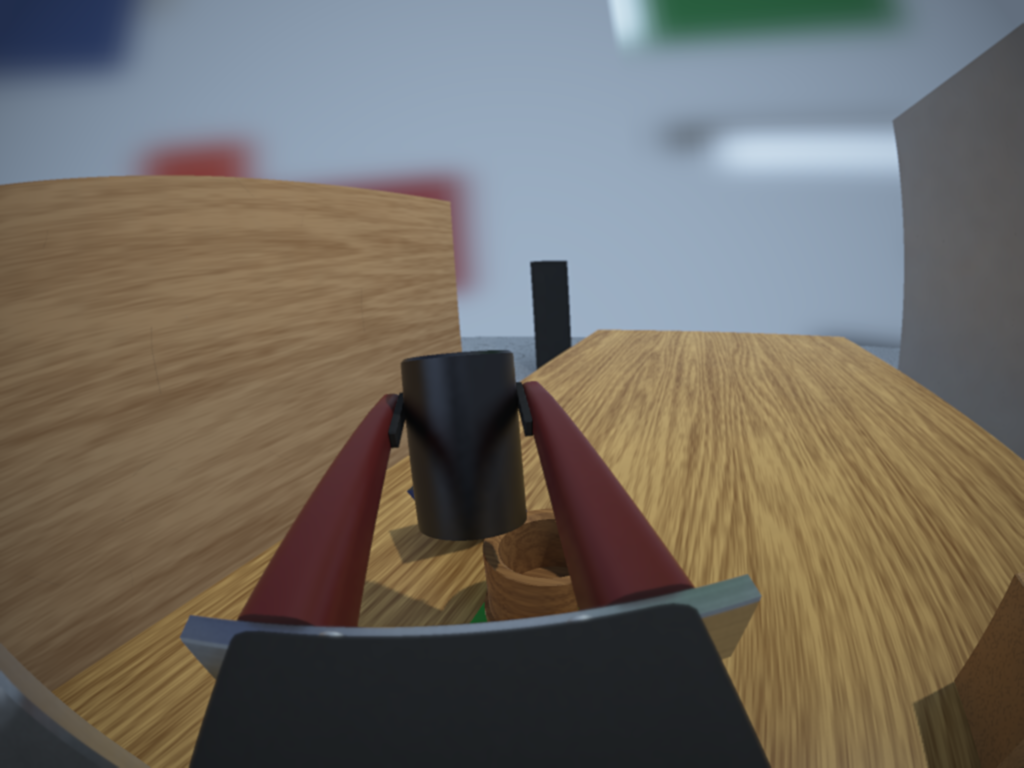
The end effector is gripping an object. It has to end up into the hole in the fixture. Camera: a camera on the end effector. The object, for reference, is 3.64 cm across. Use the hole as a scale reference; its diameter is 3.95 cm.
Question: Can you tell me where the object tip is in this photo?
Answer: (472, 521)
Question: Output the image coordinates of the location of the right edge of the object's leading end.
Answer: (527, 516)
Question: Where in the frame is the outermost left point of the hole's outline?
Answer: (497, 546)
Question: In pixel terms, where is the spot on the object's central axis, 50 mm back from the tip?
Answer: (457, 370)
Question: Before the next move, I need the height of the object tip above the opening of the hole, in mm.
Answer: 19 mm
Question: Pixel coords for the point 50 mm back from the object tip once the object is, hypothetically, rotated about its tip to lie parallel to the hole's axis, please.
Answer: (456, 374)
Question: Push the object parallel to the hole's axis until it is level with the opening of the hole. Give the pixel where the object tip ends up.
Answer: (478, 565)
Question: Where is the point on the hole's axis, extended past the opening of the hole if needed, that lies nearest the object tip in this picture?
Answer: (548, 498)
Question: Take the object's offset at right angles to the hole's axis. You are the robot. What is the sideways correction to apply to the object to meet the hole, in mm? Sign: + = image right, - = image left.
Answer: +27 mm
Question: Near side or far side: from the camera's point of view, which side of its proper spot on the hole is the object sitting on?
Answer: Near side
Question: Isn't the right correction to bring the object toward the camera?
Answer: No
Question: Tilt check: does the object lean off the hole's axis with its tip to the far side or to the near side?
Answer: near side
